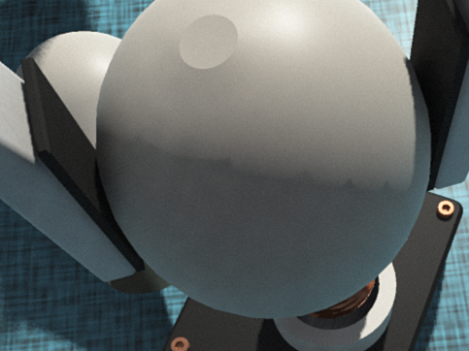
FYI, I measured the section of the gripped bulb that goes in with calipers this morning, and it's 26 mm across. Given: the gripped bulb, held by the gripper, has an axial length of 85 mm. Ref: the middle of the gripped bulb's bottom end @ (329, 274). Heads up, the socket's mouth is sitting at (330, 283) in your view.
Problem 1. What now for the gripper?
Swing the gripped bulb's back end 9 deg right and 3 deg away from the camera, pivoting on its bottom. Move the gripped bulb 0.0009 m toward the camera. Then guide it straight in.

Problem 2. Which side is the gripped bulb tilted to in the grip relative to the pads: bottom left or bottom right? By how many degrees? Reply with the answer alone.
right, 9 deg

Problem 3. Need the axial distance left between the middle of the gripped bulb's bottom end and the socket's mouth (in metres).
0.0037 m

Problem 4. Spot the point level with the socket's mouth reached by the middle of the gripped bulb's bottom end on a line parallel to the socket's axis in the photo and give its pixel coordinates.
(329, 280)

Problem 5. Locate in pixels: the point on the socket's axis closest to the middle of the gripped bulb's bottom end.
(330, 277)
